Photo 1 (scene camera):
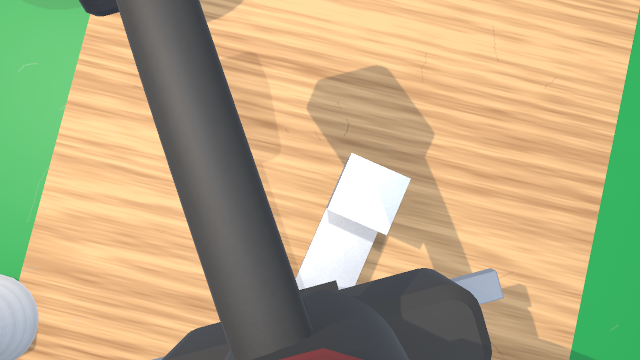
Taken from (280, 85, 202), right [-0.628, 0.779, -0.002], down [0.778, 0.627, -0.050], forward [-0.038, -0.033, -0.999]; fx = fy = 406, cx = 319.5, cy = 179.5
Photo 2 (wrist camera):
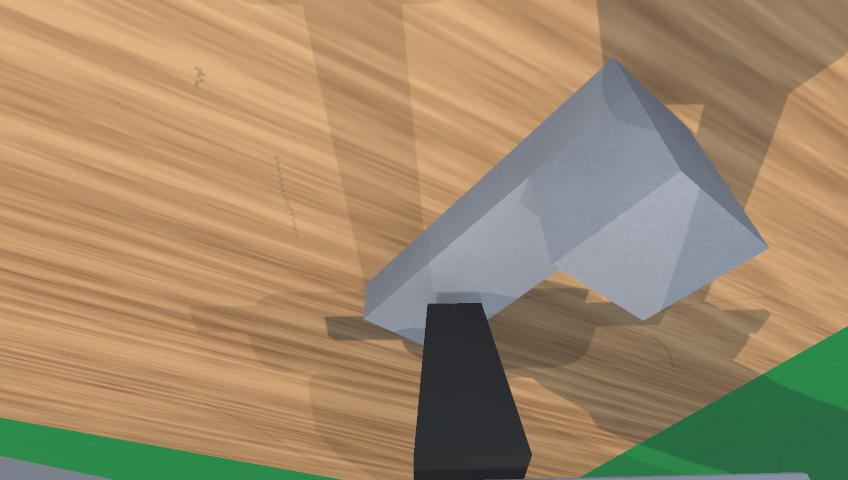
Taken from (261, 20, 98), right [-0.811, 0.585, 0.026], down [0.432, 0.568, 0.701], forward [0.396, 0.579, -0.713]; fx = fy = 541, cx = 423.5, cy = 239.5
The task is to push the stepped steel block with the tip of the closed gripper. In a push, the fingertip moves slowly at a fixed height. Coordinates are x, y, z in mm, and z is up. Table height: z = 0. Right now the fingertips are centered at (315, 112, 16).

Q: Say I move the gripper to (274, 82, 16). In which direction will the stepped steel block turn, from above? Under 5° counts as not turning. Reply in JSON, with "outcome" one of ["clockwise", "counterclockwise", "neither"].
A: {"outcome": "clockwise"}

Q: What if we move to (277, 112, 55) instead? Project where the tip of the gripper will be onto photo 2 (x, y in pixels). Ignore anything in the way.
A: (656, 410)
